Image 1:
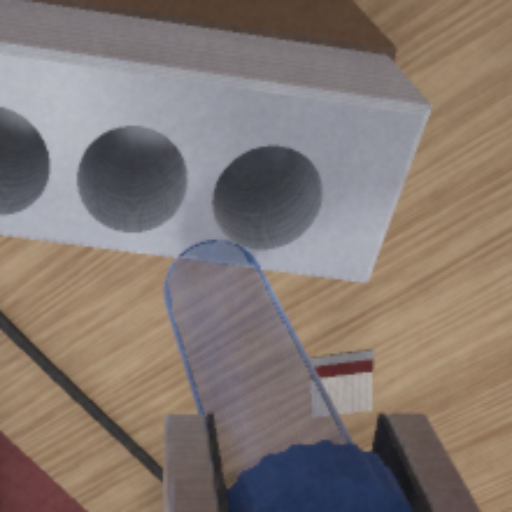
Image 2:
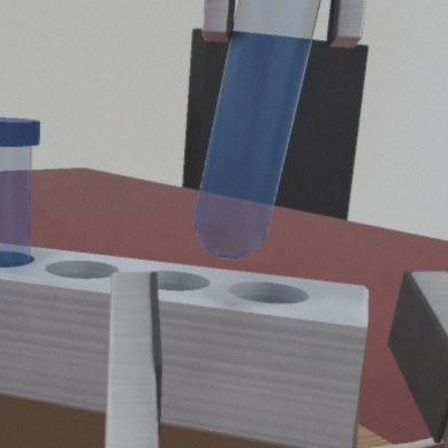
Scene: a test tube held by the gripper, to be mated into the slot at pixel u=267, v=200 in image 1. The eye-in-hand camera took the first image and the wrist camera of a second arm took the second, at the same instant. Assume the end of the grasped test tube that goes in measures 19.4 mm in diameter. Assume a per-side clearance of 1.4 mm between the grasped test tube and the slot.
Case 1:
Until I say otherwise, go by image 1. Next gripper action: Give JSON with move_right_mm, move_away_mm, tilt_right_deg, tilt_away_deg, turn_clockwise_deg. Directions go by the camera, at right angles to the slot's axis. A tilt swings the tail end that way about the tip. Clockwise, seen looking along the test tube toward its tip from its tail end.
{"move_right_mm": 14.7, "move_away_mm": -5.9, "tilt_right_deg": -7, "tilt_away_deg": -1, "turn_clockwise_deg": 0}
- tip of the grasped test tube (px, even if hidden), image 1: [205, 268]
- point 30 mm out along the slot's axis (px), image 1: [288, 271]
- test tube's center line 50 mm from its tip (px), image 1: [268, 421]
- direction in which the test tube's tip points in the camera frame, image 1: [-0.11, -0.61, 0.79]
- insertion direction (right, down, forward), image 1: [0.02, -0.63, 0.78]
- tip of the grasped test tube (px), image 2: [223, 257]
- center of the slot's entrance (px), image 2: [268, 292]
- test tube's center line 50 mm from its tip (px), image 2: [265, 64]
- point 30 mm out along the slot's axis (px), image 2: [278, 184]
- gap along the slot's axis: 11 mm
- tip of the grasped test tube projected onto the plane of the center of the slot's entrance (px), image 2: [220, 297]
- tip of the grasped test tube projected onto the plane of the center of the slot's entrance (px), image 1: [202, 243]
